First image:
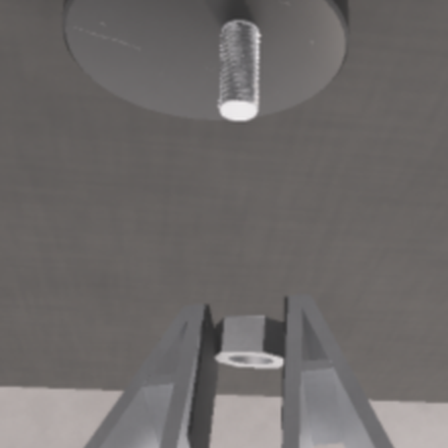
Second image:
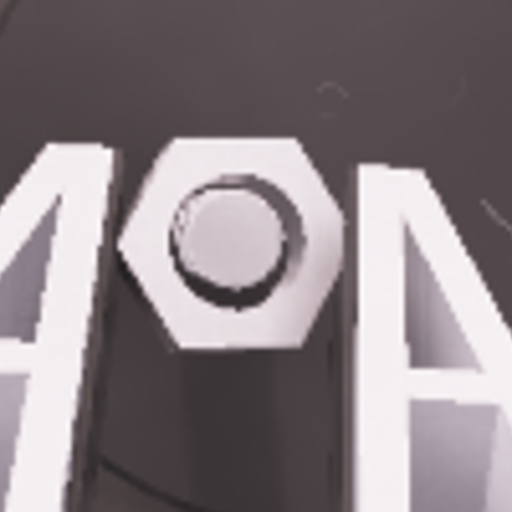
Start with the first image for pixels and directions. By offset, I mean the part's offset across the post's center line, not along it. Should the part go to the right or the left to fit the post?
It should go to the left.

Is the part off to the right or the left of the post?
It's off to the right.

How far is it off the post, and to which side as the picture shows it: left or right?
3.9 mm to the right

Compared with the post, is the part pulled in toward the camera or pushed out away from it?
Pulled in

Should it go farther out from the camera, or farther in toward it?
Farther out from the camera, 0.7 mm.

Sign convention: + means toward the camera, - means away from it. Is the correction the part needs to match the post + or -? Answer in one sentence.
The correction is -.

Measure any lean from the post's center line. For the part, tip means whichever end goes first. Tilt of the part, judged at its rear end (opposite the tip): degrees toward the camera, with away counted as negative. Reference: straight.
-6°

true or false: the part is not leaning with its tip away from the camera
true

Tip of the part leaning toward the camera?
Yes

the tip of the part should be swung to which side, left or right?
left

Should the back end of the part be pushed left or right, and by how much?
Right, 3°
